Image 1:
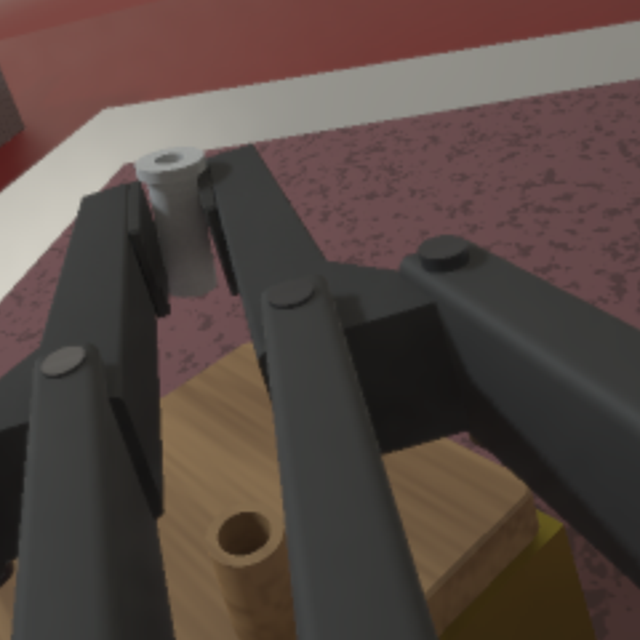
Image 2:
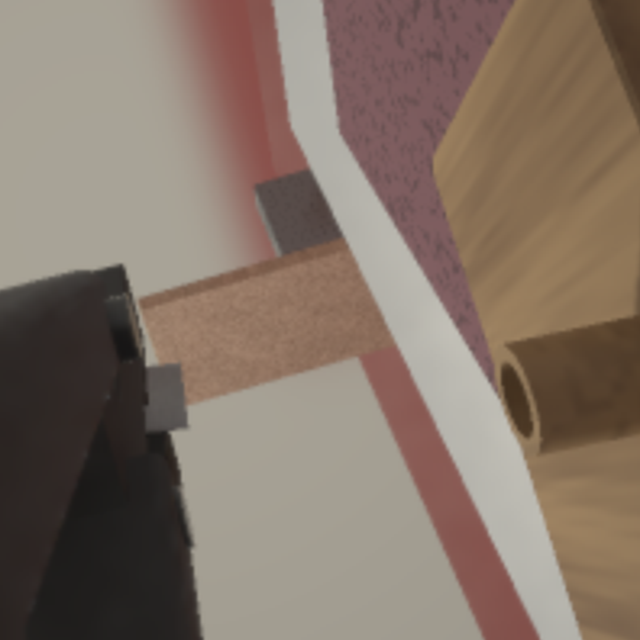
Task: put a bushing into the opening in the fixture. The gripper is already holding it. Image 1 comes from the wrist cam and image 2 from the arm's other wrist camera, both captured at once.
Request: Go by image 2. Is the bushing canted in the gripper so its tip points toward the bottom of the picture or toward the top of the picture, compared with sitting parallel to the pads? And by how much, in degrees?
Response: Can't tell exactly from this view: somewhere between 11° up and 17° down. I'd look again from closer, or from another side.

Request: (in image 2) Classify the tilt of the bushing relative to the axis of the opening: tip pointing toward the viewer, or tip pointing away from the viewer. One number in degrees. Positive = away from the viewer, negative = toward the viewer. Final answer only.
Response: 2

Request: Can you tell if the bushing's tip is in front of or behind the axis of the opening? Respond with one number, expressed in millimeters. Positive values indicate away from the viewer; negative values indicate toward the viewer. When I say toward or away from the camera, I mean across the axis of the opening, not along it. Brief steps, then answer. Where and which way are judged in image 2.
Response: Image 2: tip at (184, 395), opening at (516, 399)
Image 1: tip at (192, 285), opening at (244, 532)
Let g be the gap along the axis, d the offset away from image 2's camera, and s the offset downward in image 2
s ≈ -8.3 mm
In image 2 it looks 36.8 mm out along the axis: 0.96 g + 0.27 d + 0.01 s = 36.8
In image 1 it looks 35.0 mm out along the axis: 0.75 g + 0.62 d - 0.23 s = 35.0
Solving: g = 35.5 mm, d = 10.5 mm
Final answer: 10.5
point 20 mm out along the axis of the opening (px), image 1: (209, 422)
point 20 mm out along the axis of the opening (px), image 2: (334, 438)
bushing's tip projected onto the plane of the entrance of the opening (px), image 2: (470, 334)
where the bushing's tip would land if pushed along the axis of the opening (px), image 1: (249, 469)

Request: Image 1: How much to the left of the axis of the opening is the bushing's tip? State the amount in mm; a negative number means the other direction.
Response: -3.9

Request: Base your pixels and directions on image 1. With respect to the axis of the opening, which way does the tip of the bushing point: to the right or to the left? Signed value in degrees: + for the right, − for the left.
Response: -6
